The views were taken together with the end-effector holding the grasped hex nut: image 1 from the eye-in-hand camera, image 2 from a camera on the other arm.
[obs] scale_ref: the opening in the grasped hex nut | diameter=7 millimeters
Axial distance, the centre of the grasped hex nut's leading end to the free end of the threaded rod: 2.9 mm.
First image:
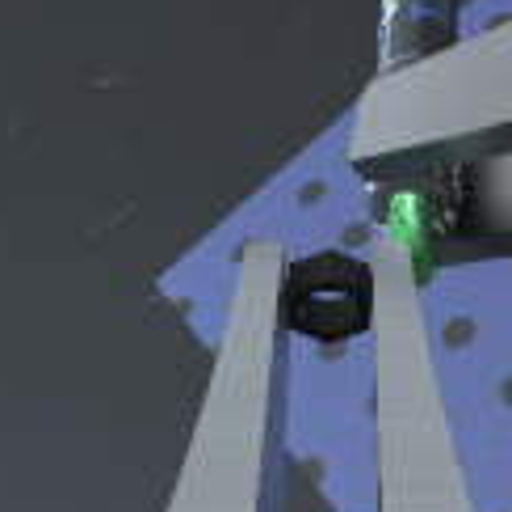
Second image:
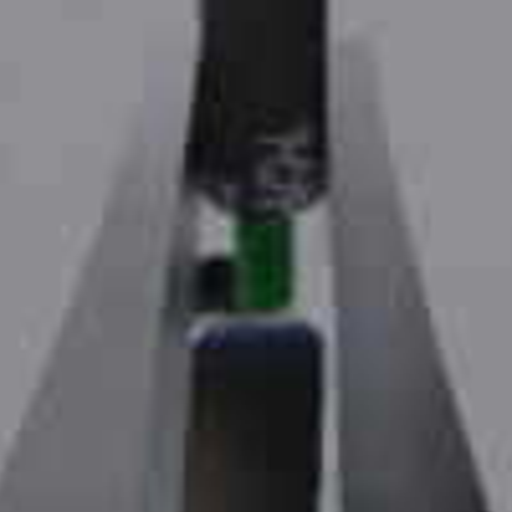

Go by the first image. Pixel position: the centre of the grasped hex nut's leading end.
(329, 279)

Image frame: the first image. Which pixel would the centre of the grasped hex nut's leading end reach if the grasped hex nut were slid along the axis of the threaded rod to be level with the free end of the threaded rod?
(331, 262)

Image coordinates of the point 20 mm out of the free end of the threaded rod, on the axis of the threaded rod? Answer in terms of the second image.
(266, 466)

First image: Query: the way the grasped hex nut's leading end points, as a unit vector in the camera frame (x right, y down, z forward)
[-0.02, -0.64, 0.76]

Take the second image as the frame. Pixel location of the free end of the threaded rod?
(265, 298)

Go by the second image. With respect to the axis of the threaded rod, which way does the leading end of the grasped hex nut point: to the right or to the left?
left

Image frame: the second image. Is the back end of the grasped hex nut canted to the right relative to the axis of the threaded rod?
yes

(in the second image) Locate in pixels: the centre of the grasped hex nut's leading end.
(215, 278)

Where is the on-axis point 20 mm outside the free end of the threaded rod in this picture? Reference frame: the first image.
(404, 402)

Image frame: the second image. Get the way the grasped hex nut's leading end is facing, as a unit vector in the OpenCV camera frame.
[-0.10, -0.94, -0.32]

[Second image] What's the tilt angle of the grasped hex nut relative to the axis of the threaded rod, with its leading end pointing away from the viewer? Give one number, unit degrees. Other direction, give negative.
+2

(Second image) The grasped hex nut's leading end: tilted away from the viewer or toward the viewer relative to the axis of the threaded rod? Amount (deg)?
away, 2°

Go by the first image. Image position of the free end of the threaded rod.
(409, 272)

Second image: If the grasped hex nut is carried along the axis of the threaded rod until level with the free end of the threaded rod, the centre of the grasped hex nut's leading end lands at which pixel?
(215, 254)

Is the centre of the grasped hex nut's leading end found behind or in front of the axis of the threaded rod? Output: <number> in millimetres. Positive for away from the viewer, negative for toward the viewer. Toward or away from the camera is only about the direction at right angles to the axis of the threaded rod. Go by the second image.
+8.0

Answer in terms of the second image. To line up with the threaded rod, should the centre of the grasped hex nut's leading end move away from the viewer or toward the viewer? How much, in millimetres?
toward, 8.0 mm

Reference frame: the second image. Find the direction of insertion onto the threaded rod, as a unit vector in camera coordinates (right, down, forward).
[0.00, -0.94, -0.35]

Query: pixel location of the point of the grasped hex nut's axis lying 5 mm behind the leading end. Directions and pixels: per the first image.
(329, 312)

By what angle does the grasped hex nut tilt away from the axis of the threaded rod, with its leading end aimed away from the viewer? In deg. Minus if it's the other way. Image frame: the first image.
-4
